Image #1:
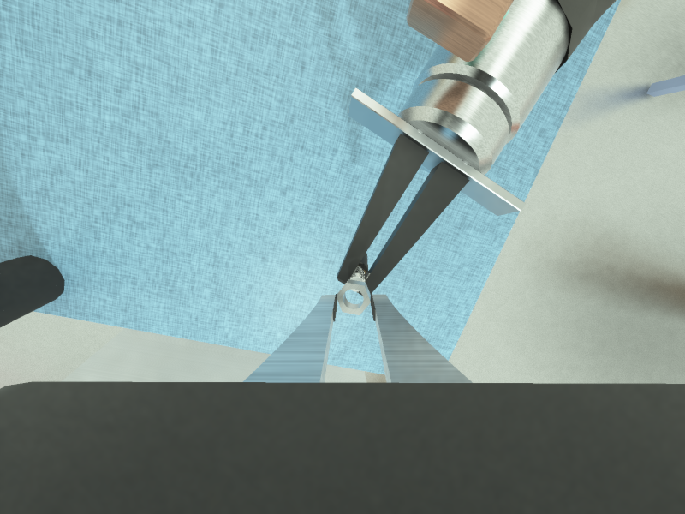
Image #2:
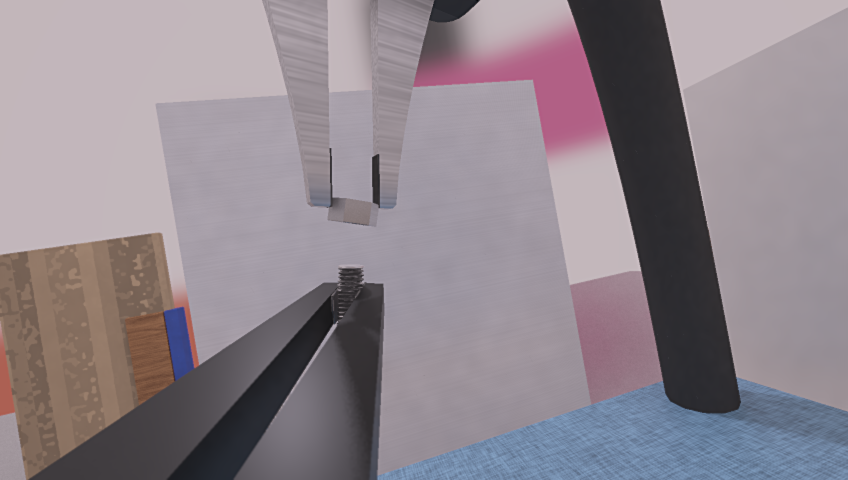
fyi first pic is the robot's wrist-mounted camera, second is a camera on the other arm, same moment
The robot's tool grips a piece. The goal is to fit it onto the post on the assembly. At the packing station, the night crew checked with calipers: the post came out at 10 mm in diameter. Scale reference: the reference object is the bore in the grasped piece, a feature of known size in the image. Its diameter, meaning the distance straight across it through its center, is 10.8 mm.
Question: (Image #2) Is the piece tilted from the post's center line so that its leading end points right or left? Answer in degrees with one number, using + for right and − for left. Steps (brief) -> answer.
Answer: Leading end at (352, 223)
10 mm back along its center line: (355, 197)
If it were straight, that would be at (353, 197)
The difference has a component of 2.8 px right
At about 2.71 px/mm, that's 2.8 / 2.71 = 1.0 mm
Its rear end leans asin(1.0 / 10) = 6° that way, so its leading end points left
=> -6
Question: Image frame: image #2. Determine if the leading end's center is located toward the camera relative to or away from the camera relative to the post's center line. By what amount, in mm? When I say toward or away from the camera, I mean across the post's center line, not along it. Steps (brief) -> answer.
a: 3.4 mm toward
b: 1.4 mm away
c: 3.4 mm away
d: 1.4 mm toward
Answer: Image #2: leading end at (352, 223), post at (351, 265)
Image #1: leading end at (355, 294), post at (356, 284)
Let g be the gap along the axis, d the offset away from image #2's camera, and s the offset to the right in image #2
s ≈ 0.0 mm
In image #2 it looks 15.7 mm out along the axis: 1.0 g + 0.09 d = 15.7
In image #1 it looks 5.7 mm out along the axis: 0.28 g + 0.94 d - 0.22 s = 5.7
Solving: g = 15.6 mm, d = 1.4 mm
=> b
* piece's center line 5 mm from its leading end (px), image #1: (353, 297)
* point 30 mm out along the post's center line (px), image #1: (355, 301)
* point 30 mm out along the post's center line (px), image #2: (353, 185)
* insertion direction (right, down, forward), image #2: [-0.03, 1.00, 0.01]
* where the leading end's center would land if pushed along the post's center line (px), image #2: (351, 265)
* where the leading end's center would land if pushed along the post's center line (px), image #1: (355, 286)
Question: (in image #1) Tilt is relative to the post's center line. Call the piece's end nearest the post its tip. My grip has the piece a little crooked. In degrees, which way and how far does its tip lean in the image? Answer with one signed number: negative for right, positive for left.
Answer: -5°
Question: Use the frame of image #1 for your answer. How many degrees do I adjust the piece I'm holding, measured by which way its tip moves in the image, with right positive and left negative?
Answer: -5°
